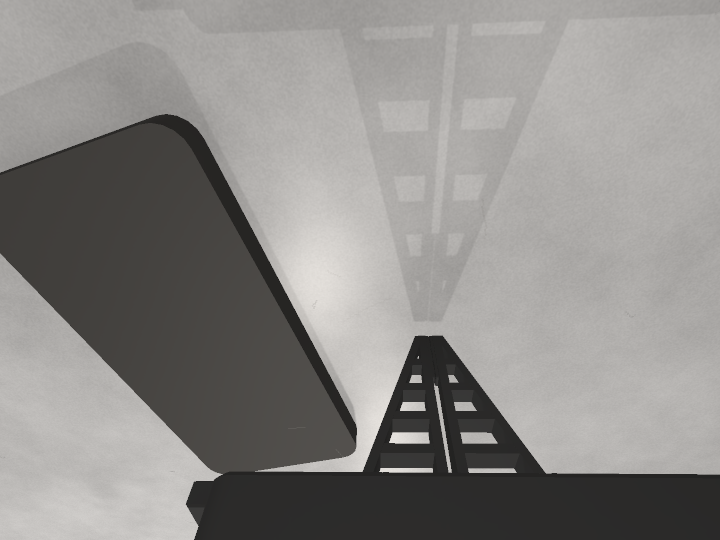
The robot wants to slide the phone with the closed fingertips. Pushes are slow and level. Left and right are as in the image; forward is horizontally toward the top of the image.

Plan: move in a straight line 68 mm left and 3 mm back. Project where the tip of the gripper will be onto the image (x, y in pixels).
(240, 342)

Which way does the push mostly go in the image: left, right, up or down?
left

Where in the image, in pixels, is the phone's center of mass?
(206, 346)

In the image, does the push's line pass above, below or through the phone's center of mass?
Through it

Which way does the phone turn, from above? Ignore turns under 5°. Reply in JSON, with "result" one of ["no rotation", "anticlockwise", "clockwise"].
{"result": "no rotation"}
